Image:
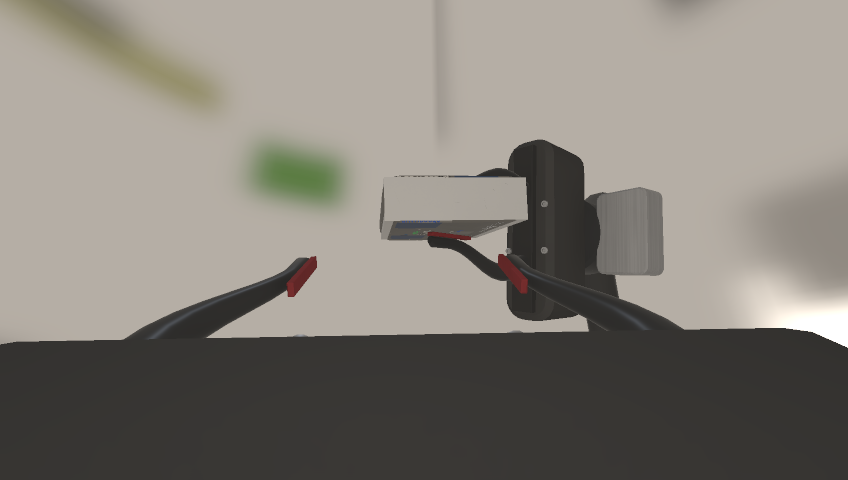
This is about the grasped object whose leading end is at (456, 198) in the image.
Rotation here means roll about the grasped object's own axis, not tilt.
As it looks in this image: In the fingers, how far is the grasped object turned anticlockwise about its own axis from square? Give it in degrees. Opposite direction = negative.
+3
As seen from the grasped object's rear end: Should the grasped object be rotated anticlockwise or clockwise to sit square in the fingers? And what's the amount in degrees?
3 degrees anticlockwise
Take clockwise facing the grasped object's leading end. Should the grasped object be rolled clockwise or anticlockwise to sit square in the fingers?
clockwise
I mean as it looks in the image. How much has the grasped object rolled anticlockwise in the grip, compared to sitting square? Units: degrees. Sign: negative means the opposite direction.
+3
